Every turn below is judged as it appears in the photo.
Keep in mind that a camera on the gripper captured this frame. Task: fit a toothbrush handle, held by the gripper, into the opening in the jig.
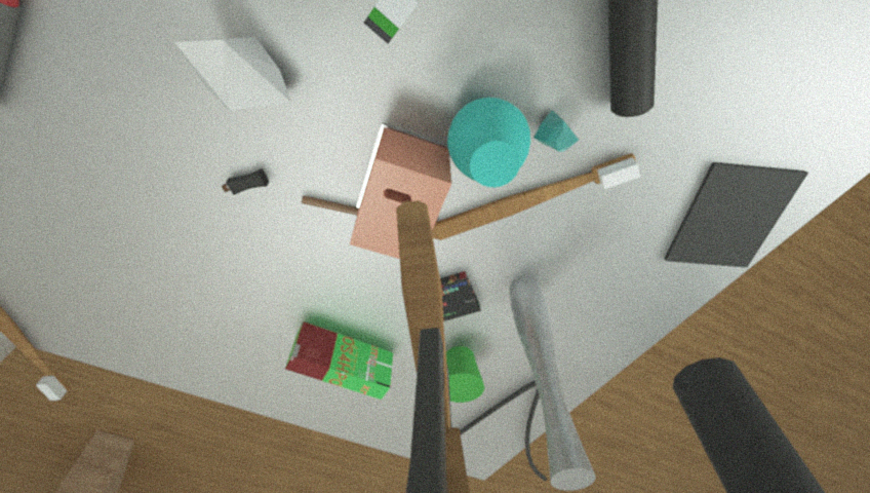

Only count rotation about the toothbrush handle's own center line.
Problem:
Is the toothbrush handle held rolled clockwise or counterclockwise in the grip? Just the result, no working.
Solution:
clockwise

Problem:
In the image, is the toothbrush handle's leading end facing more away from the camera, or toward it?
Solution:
away
